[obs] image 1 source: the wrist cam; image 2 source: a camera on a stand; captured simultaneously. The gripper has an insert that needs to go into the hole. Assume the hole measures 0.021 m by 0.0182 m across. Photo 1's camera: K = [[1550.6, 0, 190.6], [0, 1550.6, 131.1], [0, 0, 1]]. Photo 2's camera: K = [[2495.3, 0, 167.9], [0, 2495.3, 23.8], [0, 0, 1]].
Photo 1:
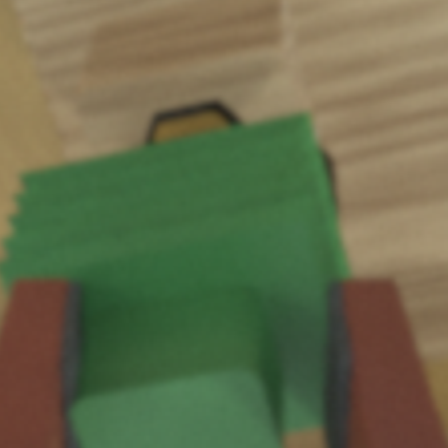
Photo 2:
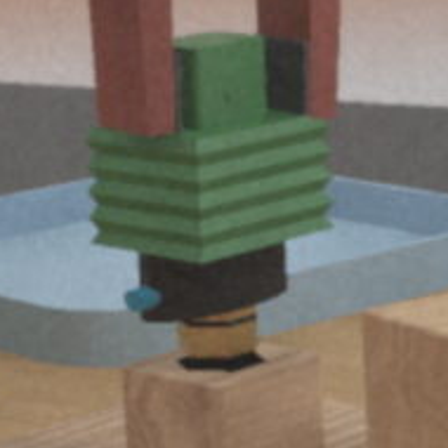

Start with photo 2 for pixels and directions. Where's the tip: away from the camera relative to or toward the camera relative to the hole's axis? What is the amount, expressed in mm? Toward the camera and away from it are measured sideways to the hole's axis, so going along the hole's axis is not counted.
away, 0.7 mm
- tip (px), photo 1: x=199, y=158
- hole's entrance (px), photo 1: x=200, y=155
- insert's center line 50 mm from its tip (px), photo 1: x=185, y=349
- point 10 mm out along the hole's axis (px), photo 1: x=198, y=187
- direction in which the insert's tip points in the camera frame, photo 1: [0.04, -0.47, 0.88]
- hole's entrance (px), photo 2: x=221, y=360
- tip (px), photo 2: x=217, y=348
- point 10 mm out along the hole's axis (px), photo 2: x=218, y=315
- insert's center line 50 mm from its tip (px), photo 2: x=207, y=122
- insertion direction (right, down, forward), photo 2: [0.05, 0.99, 0.12]
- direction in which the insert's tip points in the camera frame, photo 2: [0.05, 0.99, 0.12]
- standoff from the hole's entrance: 2.6 mm
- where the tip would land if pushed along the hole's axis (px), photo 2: x=218, y=360
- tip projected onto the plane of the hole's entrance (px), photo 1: x=200, y=150
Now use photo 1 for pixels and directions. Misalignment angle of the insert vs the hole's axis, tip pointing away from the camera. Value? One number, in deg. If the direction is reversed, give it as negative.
0
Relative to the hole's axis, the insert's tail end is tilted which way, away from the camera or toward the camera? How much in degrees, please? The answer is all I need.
0 deg
